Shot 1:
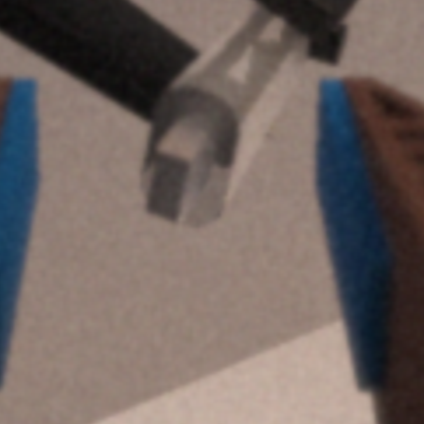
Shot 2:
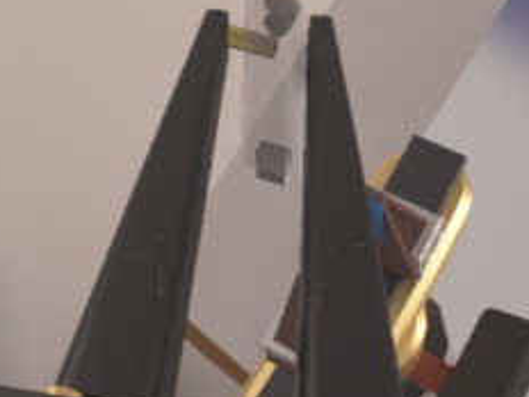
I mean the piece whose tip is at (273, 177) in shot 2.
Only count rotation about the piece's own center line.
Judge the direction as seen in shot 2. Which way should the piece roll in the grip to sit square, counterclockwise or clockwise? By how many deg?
Counterclockwise, 20°
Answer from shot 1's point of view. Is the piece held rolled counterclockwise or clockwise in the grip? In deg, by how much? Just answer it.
Counterclockwise, 20°
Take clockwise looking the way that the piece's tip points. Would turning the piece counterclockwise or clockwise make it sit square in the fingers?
Counterclockwise
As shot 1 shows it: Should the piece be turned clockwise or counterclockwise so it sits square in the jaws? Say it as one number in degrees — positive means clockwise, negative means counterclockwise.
+20
